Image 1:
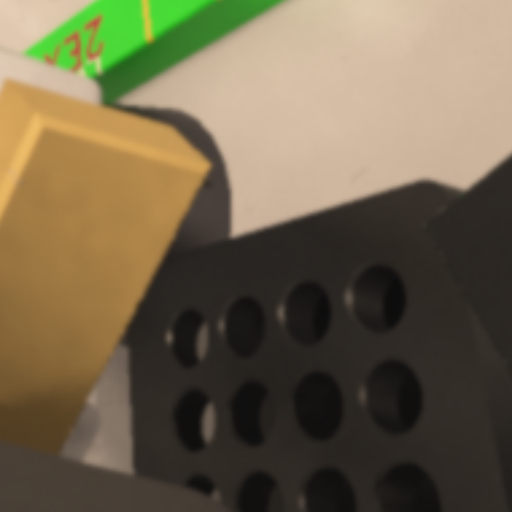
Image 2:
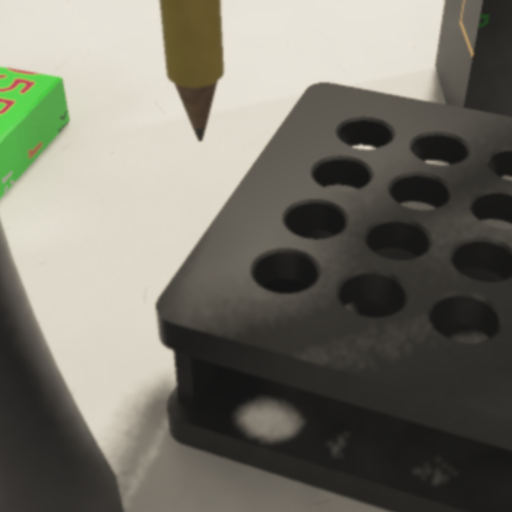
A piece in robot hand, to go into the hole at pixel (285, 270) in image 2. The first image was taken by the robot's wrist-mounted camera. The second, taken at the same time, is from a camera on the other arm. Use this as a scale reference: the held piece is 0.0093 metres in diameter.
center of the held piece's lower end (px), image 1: [211, 184]
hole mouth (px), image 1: [186, 337]
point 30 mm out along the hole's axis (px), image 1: [38, 298]
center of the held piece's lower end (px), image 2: [200, 140]
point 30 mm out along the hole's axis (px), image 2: [290, 94]
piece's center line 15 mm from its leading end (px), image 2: [194, 57]
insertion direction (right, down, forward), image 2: [0.01, 0.70, 0.71]
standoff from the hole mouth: 7 mm
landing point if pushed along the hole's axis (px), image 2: [202, 176]
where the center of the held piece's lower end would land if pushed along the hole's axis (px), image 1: [247, 194]

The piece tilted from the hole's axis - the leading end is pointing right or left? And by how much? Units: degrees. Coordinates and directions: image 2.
1° right

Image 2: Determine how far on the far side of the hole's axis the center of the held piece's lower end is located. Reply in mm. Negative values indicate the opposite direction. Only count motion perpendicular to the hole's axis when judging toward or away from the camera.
26
